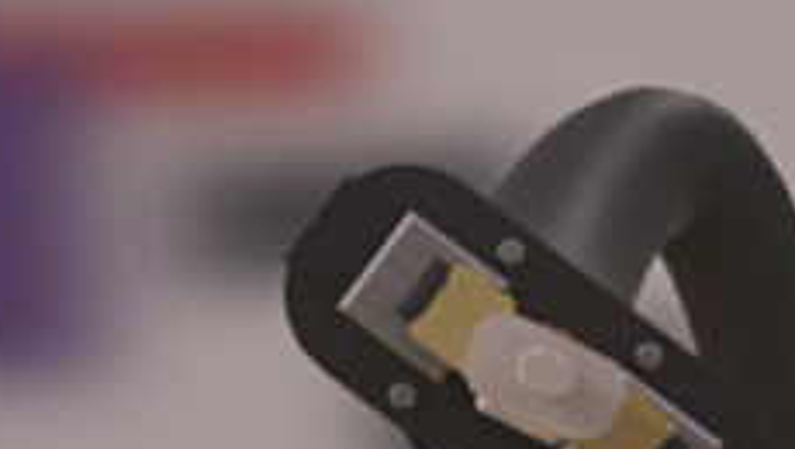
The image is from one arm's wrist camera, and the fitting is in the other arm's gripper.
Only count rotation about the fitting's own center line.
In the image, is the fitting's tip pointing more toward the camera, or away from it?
Toward

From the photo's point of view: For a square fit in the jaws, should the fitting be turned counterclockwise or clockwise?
Clockwise

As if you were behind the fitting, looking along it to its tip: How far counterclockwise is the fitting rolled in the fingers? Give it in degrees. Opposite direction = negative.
-11
